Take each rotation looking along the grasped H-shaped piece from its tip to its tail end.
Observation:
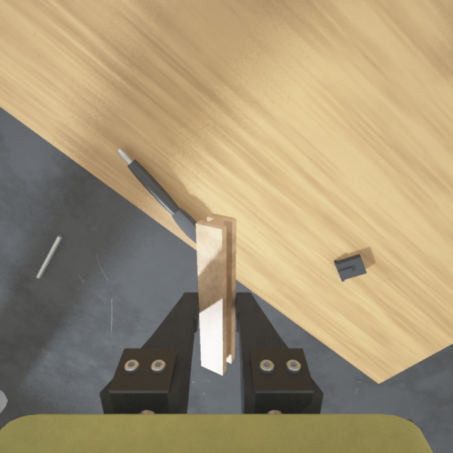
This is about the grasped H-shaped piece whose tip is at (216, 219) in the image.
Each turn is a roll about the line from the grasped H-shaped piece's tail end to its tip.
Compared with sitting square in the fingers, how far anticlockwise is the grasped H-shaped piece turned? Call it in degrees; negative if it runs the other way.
-29.3

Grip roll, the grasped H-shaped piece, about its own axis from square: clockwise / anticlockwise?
clockwise
